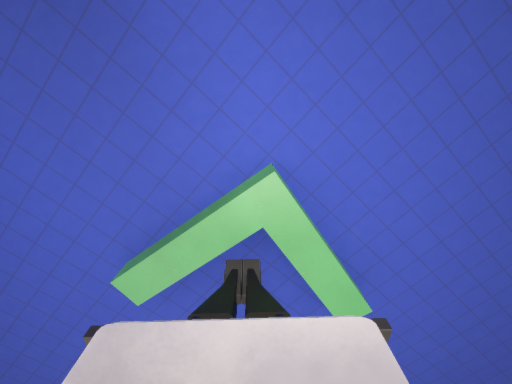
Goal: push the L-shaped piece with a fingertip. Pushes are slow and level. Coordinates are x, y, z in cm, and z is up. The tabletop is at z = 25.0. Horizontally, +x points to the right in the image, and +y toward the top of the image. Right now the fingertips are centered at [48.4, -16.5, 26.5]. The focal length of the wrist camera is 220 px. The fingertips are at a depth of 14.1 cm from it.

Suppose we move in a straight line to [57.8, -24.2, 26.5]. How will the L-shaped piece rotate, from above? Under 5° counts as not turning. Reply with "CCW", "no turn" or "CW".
no turn
